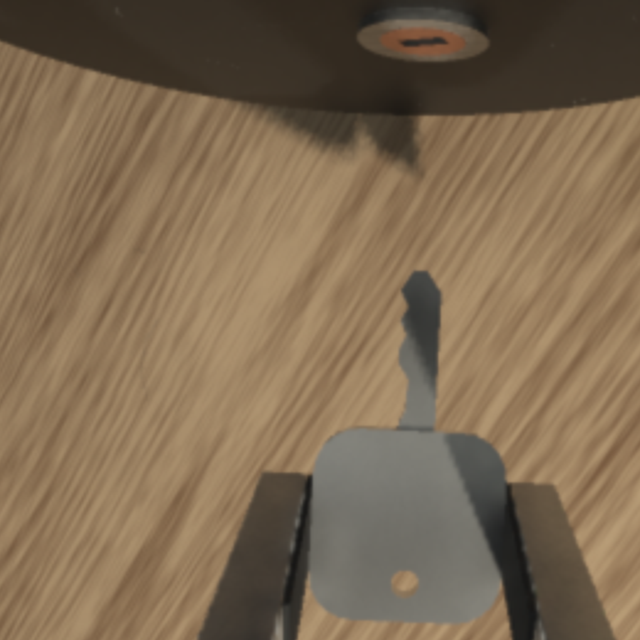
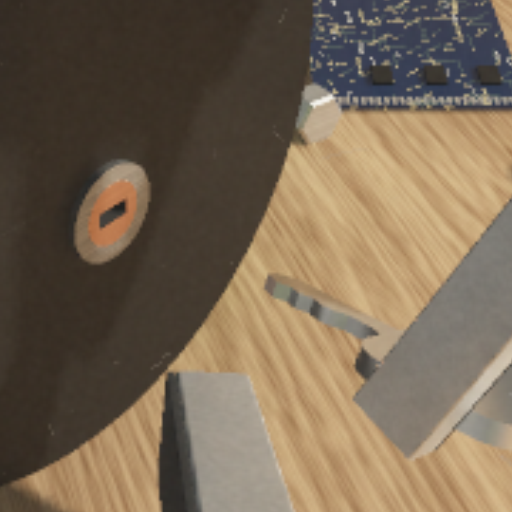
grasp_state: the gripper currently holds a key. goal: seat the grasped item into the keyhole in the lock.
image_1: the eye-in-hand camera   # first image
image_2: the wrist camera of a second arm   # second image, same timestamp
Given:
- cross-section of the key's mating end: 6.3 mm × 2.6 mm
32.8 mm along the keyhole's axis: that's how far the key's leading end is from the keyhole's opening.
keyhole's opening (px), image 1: (423, 41)
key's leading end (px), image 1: (420, 271)
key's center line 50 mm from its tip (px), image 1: (402, 614)
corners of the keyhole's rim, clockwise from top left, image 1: (396, 40), (441, 36), (449, 43), (405, 46)
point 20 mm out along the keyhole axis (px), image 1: (416, 182)
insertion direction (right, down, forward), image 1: [0.04, -1.00, -0.04]
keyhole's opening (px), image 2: (113, 213)
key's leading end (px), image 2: (269, 280)
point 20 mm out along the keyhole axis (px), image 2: (201, 259)
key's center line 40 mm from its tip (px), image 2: (489, 394)
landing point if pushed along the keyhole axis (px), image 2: (119, 204)
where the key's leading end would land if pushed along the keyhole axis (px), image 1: (430, 38)

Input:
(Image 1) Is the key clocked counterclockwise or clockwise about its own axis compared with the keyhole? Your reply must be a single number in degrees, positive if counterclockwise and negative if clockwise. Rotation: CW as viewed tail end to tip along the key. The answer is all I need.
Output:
-24

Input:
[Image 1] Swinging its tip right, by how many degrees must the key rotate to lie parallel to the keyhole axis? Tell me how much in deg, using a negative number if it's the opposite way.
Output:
0

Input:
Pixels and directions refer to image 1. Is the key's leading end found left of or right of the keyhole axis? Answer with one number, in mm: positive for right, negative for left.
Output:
1.1

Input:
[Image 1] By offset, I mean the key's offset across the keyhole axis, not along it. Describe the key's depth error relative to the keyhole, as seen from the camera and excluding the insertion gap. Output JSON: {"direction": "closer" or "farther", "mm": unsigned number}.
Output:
{"direction": "closer", "mm": 1.7}

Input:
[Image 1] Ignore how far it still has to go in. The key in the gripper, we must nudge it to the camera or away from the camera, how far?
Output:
Away from the camera, 1.7 mm.
